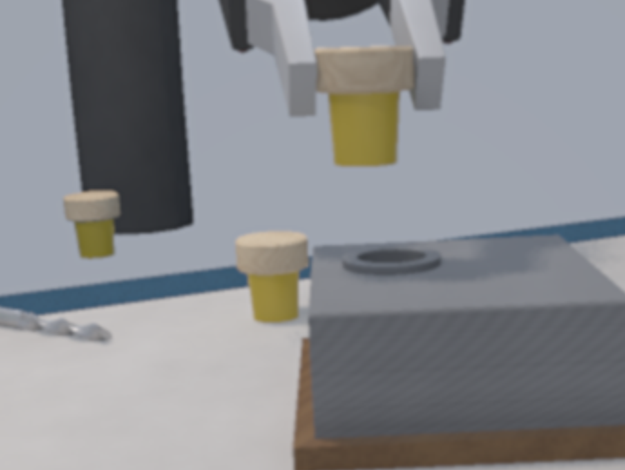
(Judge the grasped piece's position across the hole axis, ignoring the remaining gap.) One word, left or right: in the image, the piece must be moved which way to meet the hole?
right
